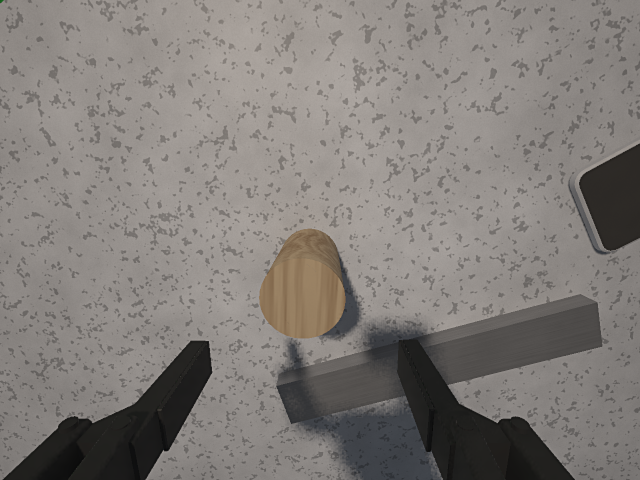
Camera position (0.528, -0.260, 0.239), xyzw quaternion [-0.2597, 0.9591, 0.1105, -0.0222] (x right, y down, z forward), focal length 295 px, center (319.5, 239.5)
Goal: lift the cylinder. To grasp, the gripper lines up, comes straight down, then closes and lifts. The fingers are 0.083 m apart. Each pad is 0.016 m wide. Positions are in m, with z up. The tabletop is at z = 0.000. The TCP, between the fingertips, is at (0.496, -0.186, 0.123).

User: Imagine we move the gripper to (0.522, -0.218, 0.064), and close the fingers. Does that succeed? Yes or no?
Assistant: No

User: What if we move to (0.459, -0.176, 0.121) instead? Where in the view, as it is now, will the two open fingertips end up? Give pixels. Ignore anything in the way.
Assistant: (273, 406) and (450, 406)

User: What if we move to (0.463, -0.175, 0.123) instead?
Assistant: (264, 406) and (443, 406)

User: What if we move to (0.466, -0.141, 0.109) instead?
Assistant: (236, 431) and (392, 431)
